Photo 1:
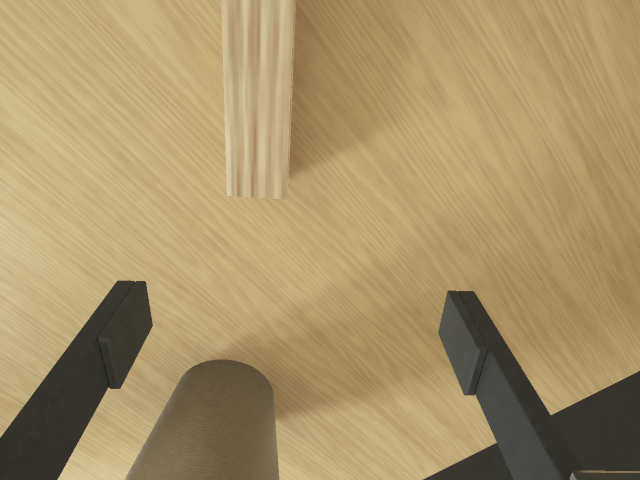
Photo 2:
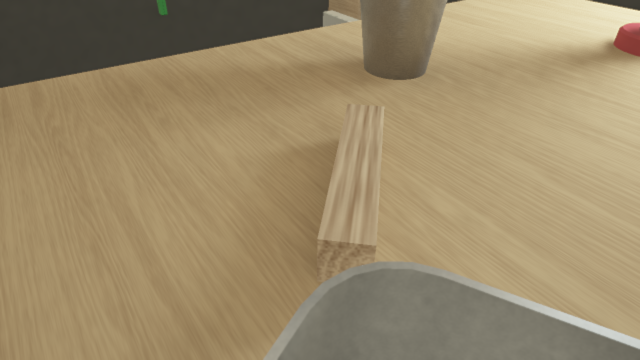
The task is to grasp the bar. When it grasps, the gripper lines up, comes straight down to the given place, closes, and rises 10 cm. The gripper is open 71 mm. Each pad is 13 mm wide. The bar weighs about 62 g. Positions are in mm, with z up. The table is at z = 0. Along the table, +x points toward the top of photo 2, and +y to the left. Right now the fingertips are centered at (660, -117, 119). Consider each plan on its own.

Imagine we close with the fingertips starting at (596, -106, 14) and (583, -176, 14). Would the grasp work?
Yes

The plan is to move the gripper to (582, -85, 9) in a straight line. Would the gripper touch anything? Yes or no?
Yes

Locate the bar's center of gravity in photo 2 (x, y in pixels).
(357, 177)

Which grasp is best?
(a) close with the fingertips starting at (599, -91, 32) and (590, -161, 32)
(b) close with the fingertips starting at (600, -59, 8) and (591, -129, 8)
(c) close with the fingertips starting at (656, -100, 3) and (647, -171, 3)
(c)
